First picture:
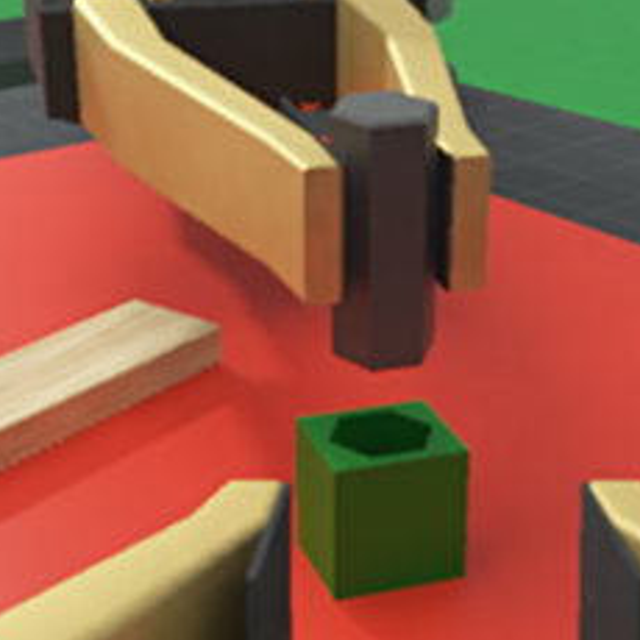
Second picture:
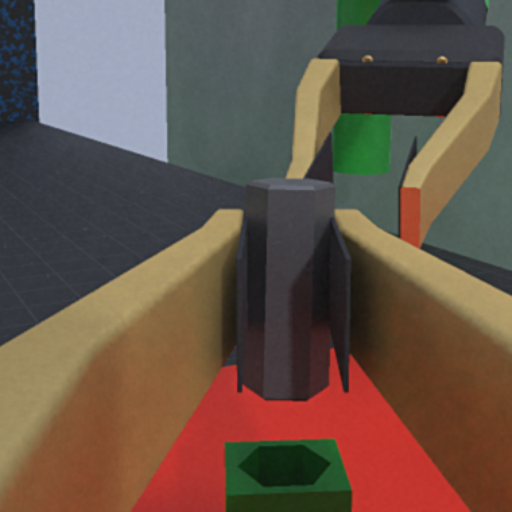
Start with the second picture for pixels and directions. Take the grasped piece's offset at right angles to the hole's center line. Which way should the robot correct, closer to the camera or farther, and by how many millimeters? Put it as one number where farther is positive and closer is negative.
-1.4 mm
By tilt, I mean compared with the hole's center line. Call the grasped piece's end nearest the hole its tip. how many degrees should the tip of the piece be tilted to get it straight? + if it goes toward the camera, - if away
-3°
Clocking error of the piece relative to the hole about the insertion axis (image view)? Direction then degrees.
CW 4 deg
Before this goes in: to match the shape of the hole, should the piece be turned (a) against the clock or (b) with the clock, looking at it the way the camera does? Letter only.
a
